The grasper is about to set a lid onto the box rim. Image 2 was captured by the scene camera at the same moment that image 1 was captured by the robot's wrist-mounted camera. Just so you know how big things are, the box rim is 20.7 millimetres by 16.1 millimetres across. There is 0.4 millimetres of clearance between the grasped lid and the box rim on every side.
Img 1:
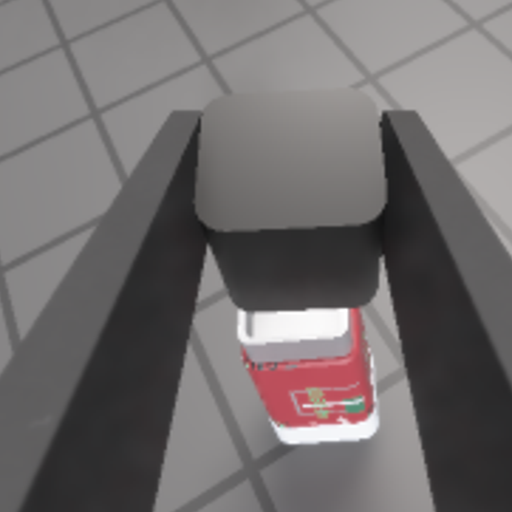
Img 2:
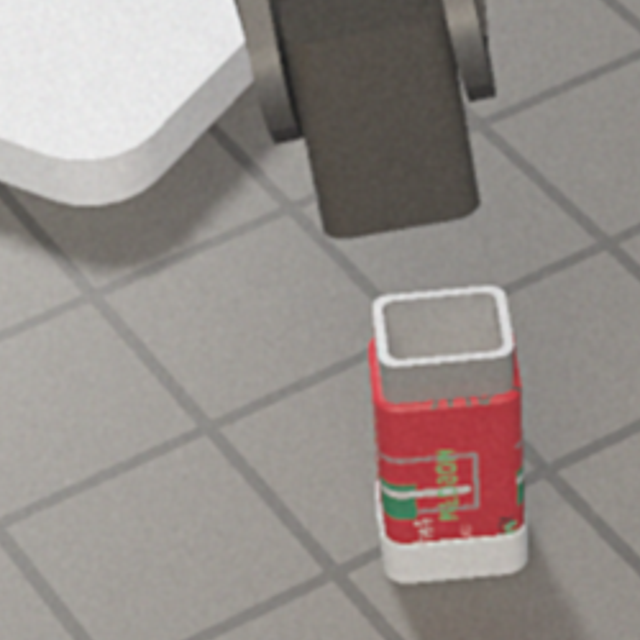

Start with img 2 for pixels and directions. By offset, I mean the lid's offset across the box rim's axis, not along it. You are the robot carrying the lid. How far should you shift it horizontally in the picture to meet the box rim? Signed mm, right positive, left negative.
+5.7 mm
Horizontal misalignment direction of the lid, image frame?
left
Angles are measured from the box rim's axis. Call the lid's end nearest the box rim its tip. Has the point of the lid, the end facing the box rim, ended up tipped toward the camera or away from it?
Toward the camera
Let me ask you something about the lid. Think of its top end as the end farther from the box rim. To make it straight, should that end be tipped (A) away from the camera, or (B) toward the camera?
B
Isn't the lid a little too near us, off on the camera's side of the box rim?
No
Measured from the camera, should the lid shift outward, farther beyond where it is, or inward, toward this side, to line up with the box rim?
Inward
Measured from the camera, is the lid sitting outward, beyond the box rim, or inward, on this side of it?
Outward
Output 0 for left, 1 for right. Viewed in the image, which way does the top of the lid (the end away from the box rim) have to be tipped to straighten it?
1
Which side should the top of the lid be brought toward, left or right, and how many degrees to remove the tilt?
Right, 6°
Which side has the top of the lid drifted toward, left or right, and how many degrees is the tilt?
Left, 6°
